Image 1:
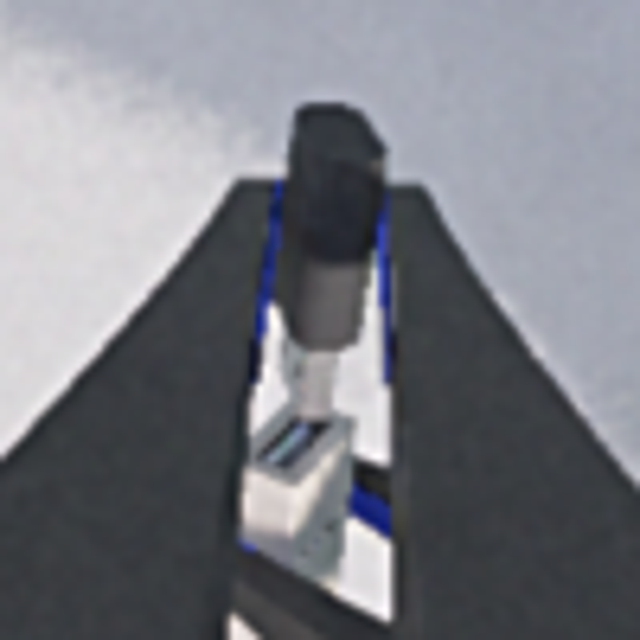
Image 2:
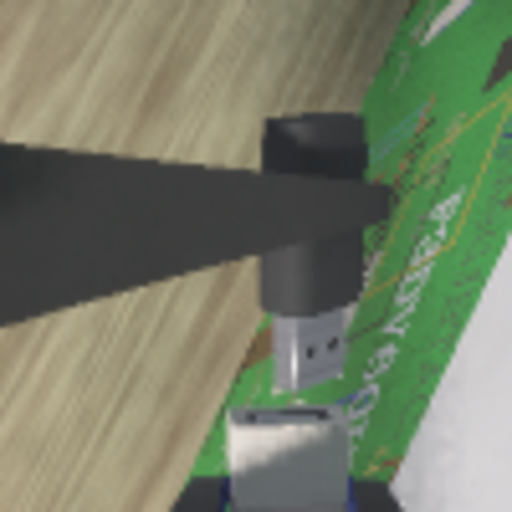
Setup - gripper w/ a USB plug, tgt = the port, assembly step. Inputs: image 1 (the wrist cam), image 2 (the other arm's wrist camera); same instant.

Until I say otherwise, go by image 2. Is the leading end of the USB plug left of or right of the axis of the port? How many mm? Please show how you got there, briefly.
Tip at (309, 380), port at (288, 415)
Gap along the axis ≈ 5.1 mm
Pushed straight in, it lands at (309, 412)
Its miss has a component of 20.8 px right
Scale that way ≈ 6.45 px/mm
Offset = 20.8 / 6.45 = 3.2 mm
=> 3.2 mm right
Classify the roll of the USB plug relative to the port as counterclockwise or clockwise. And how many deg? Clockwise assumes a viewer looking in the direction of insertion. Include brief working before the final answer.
Across its tip, its midline runs from (298, 377) to (320, 384)
Matched to the port, that would run from (307, 376) to (311, 385)
So it's rolled about 43° counterclockwise
=> 43° counterclockwise
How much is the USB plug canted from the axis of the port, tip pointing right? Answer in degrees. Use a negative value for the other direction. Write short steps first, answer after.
Tip at (309, 380)
30 mm back along its center line: (314, 182)
If it were straight, that would be at (312, 181)
The difference has a component of 2.1 px right
At about 6.93 px/mm, that's 2.1 / 6.93 = 0.3 mm
Its tail end leans asin(0.3 / 30) = 1° that way, so its tip points left
=> -1
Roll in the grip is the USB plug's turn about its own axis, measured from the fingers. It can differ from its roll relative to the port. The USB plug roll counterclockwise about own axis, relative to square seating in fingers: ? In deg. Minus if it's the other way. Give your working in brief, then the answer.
Across its tip, its midline runs from (298, 377) to (320, 384)
Square in the fingers, that would run from (301, 376) to (317, 385)
So it's rolled about 17° counterclockwise
=> 17
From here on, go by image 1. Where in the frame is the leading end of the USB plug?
(302, 392)
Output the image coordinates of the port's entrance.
(294, 439)
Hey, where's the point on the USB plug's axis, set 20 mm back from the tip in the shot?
(321, 264)
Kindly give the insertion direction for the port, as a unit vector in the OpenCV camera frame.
[-0.07, 0.91, 0.40]
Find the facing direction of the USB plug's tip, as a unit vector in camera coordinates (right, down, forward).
[-0.13, 0.90, 0.42]
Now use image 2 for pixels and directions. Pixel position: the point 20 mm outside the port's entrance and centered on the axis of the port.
(289, 286)
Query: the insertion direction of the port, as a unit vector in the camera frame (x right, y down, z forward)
[0.00, 0.94, 0.34]
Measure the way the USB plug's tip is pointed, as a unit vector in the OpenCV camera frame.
[0.00, 0.92, 0.39]
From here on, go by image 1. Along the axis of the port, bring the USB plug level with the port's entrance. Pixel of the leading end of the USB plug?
(299, 423)
